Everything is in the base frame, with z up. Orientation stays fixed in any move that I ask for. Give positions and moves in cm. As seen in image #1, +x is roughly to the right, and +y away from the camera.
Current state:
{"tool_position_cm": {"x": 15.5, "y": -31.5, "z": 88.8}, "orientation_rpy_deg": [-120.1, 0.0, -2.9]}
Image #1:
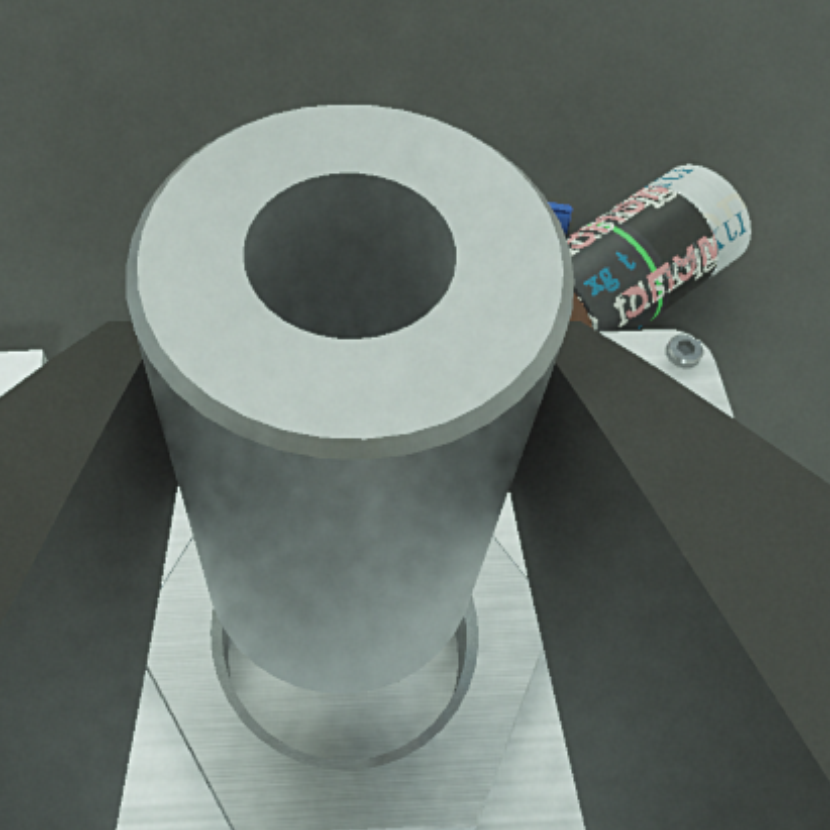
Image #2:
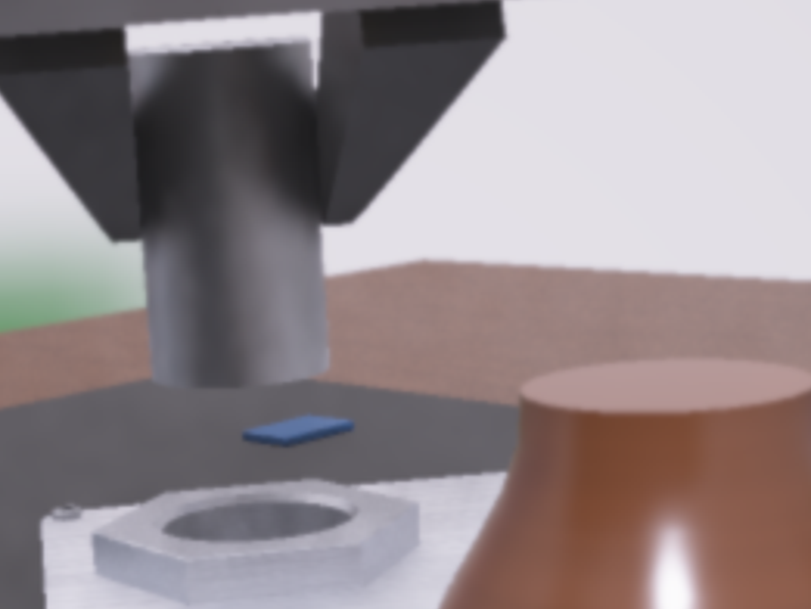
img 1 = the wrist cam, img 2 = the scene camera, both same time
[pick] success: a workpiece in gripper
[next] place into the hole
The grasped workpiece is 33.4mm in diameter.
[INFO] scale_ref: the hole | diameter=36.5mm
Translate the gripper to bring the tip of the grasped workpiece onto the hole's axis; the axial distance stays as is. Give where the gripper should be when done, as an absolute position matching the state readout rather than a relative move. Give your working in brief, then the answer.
Now at {"x": 15.5, "y": -31.5, "z": 88.8}
Move by {"x": 0.1, "y": 0.0, "z": 0.0}
x: 15.5 + 0.1 = 15.6
y: -31.5 + 0.0 = -31.5
z: 88.8 + 0.0 = 88.8
Final answer: {"x": 15.6, "y": -31.5, "z": 88.8}
